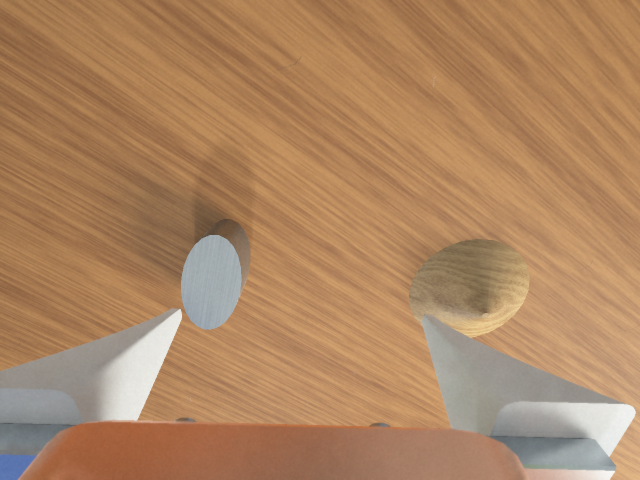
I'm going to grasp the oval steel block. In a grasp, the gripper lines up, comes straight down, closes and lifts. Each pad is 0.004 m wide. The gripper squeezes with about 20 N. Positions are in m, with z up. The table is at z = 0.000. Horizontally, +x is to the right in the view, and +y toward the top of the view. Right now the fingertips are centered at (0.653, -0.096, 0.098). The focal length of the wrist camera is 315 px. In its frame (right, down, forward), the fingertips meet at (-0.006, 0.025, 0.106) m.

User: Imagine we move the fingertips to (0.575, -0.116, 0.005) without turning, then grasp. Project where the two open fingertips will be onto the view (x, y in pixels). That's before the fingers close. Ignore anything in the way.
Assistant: (125, 247) and (252, 249)

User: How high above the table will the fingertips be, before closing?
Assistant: 0.005 m

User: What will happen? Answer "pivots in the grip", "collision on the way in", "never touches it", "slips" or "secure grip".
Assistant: secure grip
